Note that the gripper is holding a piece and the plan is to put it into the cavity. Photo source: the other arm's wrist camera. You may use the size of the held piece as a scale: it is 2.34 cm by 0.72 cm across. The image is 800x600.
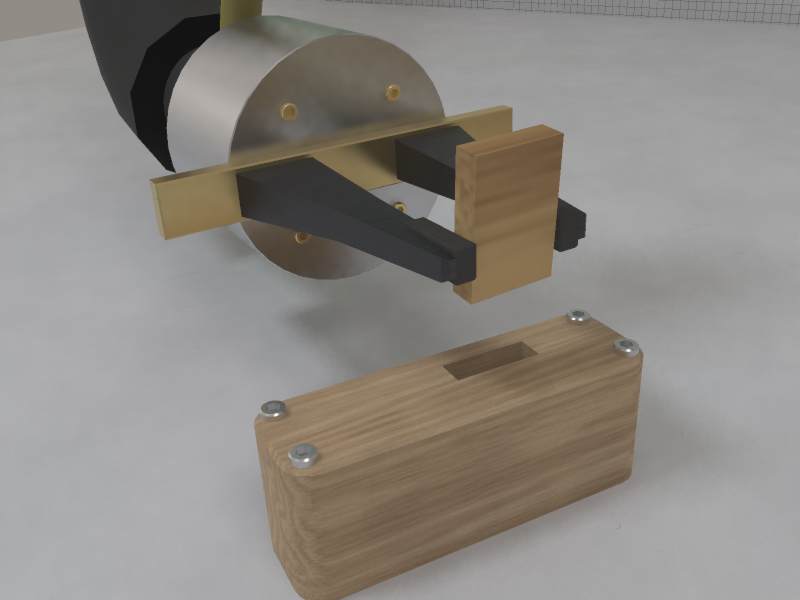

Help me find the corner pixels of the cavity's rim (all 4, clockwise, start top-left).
(441, 365), (521, 341), (539, 354), (457, 380)
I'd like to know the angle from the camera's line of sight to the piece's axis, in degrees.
60°
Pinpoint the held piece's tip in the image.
(502, 283)
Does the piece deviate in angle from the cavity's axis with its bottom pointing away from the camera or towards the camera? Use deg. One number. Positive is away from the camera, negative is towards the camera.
5
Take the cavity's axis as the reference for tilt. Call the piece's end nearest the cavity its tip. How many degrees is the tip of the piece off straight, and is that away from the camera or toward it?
5°, away from the camera
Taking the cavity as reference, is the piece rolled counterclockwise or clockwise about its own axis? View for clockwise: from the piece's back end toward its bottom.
Counterclockwise
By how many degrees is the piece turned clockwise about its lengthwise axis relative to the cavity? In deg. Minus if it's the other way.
-5
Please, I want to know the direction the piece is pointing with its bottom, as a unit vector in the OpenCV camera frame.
[0.02, 0.85, 0.52]
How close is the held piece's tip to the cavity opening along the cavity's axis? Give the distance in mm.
24.0 mm
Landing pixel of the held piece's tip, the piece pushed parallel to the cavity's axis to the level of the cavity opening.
(501, 370)
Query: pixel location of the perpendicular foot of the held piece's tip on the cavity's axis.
(491, 274)
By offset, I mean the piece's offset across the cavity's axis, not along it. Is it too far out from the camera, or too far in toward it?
Too far in toward the camera, 5.1 mm.
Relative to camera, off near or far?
Near
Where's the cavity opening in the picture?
(491, 359)
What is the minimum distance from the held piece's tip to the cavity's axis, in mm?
5.8 mm
